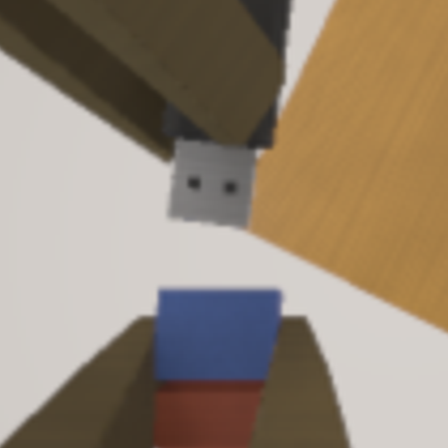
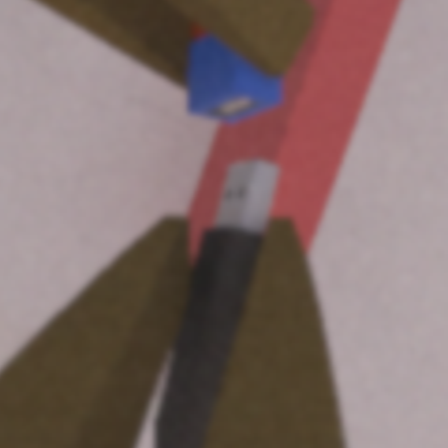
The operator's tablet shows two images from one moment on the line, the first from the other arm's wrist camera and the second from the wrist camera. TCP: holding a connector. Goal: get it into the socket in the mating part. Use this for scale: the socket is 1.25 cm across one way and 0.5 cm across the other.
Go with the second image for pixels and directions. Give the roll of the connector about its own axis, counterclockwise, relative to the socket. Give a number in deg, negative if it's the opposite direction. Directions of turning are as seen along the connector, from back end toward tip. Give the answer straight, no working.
6

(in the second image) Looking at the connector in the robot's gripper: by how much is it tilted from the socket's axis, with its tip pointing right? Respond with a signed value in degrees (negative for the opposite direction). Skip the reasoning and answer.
10

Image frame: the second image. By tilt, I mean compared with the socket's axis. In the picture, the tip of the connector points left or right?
right

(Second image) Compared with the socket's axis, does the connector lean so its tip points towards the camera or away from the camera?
towards

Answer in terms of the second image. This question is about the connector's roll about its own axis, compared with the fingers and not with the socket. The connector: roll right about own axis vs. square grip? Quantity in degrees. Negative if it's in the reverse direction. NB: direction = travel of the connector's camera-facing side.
31
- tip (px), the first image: (208, 223)
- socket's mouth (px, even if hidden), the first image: (221, 289)
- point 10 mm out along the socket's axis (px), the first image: (222, 221)
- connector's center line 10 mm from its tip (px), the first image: (216, 156)
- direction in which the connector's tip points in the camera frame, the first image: [-0.13, 0.99, 0.04]
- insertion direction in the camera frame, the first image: [0.00, 1.00, -0.09]
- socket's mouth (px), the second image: (232, 108)
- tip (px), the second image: (254, 165)
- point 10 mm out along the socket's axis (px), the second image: (229, 164)
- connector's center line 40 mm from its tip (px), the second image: (197, 397)
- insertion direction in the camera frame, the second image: [0.03, -0.97, 0.23]
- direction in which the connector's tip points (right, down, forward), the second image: [0.21, -0.96, 0.20]
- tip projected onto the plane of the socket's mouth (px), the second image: (257, 109)
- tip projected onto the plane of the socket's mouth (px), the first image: (207, 291)
